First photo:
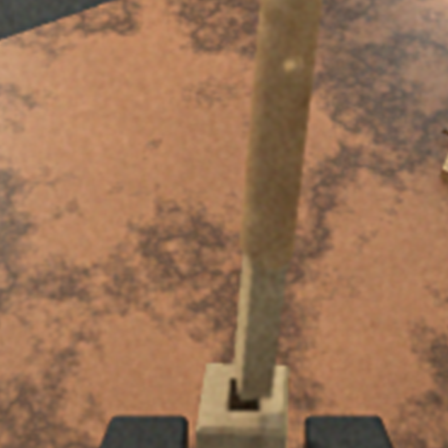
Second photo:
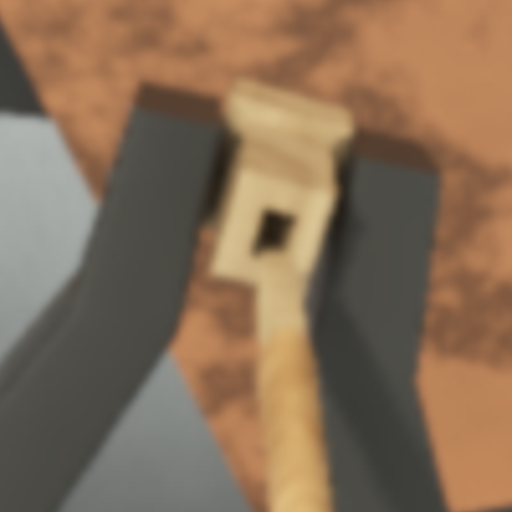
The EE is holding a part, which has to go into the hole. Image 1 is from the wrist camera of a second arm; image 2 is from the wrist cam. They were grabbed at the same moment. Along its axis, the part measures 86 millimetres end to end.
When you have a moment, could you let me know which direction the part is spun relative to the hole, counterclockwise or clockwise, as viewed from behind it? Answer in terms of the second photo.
Counterclockwise
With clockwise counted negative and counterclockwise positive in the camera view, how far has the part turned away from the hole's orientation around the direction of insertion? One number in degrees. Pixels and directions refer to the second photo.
+10.7°
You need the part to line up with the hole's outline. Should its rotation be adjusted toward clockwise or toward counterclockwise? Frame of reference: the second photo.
It should be adjusted toward clockwise.
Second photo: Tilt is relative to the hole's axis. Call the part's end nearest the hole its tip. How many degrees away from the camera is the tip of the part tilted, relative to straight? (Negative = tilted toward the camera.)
-7.6°
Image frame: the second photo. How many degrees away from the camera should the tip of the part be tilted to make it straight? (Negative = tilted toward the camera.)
7.6°
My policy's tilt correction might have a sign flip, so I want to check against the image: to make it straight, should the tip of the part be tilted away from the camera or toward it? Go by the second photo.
The tip should be tilted away from the camera.
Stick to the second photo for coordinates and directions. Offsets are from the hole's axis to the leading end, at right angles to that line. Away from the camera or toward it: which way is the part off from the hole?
away
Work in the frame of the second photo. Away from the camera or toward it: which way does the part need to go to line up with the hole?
toward
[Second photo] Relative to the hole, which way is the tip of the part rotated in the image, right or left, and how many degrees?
Left, 2.8 degrees
